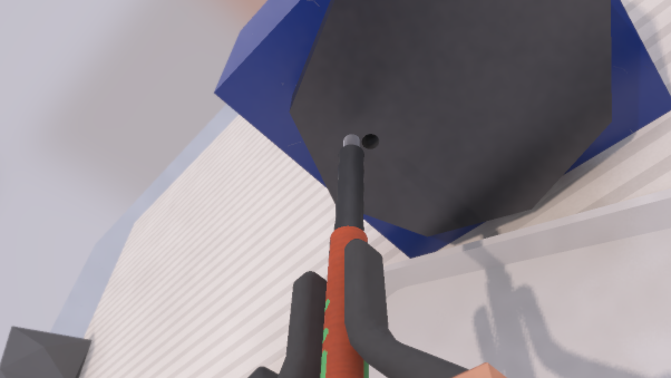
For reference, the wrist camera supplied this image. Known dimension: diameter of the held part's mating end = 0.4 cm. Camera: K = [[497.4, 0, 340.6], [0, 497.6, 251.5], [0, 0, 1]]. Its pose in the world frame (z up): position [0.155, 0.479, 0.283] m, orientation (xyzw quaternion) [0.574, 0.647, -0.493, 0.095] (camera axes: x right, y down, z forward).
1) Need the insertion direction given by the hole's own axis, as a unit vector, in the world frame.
[-0.90, -0.43, 0.00]
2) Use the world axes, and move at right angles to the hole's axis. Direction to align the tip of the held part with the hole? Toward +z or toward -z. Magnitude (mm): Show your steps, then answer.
Move to the right ≈ 4.6 mm, along [-0.33, 0.69, -0.65]
Move further from the camera ≈ 5.3 mm, along [0.28, -0.58, -0.76]
z: 4.6 × -0.65 + 5.3 × -0.76 = -7.0 mm
=> 7.0 mm -z
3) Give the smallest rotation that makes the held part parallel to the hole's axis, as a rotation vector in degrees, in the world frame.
[0, -1, 3]
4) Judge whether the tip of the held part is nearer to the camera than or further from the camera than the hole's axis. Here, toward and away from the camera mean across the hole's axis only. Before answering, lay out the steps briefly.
Tip at (351, 141), hole at (370, 141)
Gap along the axis ≈ 8.0 mm
Pushed straight in, it lands at (351, 124)
Its miss has a component of 18.3 px nearer to the camera
Scale that way ≈ 3.46 px/mm
Offset = 18.3 / 3.46 = 5.3 mm
=> nearer
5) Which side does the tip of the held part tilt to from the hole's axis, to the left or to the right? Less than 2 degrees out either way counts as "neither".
neither
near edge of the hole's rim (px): (370, 134)
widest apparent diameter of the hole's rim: 17 px
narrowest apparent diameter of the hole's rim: 15 px
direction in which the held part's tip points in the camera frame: [0.03, -0.72, 0.69]
